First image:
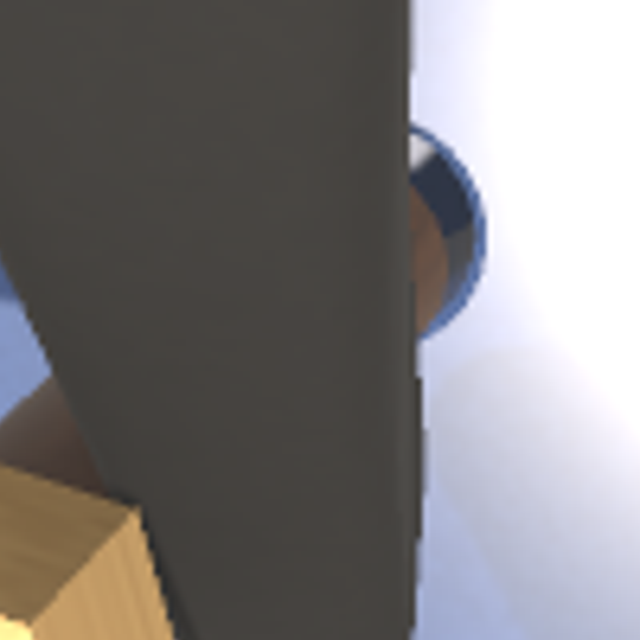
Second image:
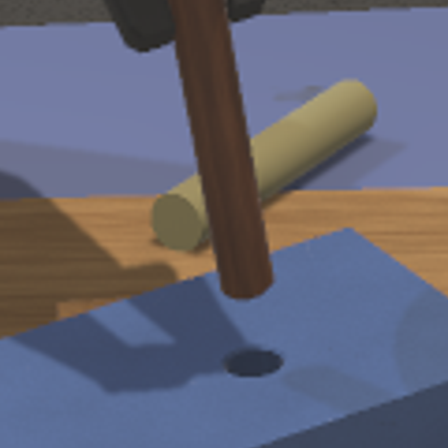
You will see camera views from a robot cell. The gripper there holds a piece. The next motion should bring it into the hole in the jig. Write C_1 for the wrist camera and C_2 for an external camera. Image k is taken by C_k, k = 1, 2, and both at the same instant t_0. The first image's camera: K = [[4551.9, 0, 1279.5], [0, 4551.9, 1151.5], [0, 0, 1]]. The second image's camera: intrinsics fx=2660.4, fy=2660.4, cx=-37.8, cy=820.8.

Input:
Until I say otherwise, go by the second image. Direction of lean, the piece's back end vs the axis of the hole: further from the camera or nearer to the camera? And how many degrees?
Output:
4.7° nearer

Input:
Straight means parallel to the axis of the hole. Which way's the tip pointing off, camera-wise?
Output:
Away from the camera.

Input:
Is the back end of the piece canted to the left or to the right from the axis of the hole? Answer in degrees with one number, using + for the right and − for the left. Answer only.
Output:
-5.4

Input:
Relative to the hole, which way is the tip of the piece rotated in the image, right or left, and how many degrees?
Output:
Right, 5.4 degrees

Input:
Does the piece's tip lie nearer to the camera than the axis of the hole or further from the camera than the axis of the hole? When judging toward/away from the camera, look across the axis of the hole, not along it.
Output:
Further

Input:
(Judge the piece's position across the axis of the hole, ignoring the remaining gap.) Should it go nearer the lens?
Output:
Yes
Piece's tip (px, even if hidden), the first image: (345, 257)
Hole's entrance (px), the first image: (365, 232)
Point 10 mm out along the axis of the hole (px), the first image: (347, 267)
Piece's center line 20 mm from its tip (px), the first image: (239, 370)
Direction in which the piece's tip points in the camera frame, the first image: [-0.01, -0.38, 0.93]
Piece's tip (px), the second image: (248, 288)
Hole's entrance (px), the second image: (254, 361)
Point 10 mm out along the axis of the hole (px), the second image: (249, 302)
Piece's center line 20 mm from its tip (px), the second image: (226, 170)
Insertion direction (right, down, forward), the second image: [0.13, 0.78, 0.61]
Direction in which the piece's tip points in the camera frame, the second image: [0.23, 0.72, 0.66]
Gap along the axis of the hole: 12.0 mm
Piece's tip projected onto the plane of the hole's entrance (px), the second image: (253, 359)
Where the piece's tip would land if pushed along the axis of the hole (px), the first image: (367, 216)

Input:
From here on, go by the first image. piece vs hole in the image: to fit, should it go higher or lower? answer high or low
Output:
low

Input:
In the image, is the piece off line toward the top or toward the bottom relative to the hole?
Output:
Toward the top
